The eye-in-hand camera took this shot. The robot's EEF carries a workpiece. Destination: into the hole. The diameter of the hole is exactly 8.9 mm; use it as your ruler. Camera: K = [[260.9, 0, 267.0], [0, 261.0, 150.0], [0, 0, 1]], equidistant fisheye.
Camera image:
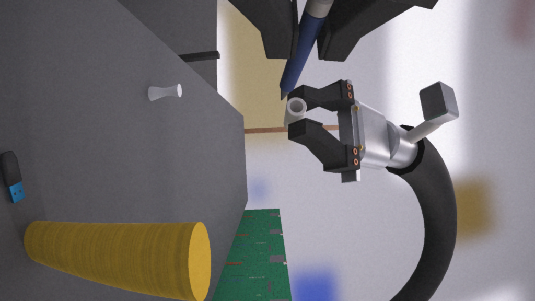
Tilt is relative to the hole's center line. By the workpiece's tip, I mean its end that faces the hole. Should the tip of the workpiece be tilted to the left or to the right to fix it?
The tip should be tilted to the right.

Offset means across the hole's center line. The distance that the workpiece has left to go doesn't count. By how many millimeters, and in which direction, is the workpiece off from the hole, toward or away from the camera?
3 mm toward the camera

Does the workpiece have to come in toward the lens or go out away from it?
out

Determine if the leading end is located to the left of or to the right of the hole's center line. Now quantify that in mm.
left, 10 mm

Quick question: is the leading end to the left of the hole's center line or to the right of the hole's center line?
left
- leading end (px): [281, 100]
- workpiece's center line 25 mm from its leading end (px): [288, 80]
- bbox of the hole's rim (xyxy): [289, 100, 303, 112]
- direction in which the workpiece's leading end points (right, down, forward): [-0.11, 0.23, 0.97]
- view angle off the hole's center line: 24 deg
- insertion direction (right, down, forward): [0.00, 0.24, 0.97]
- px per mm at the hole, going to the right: 1.5
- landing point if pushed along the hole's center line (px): [280, 107]
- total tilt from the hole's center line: 6 deg
